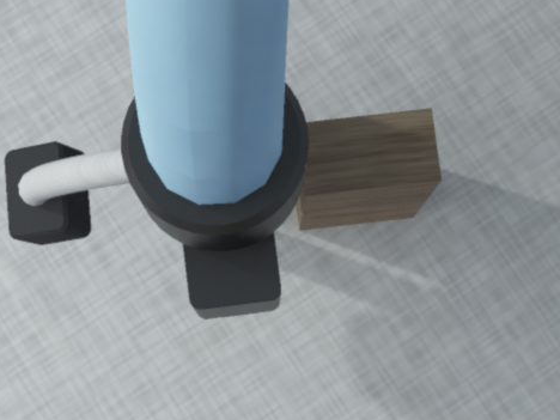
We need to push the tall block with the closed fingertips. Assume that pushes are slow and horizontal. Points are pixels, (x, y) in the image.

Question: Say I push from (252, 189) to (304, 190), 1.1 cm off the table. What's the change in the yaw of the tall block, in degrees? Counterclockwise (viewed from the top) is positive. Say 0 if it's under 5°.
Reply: 0
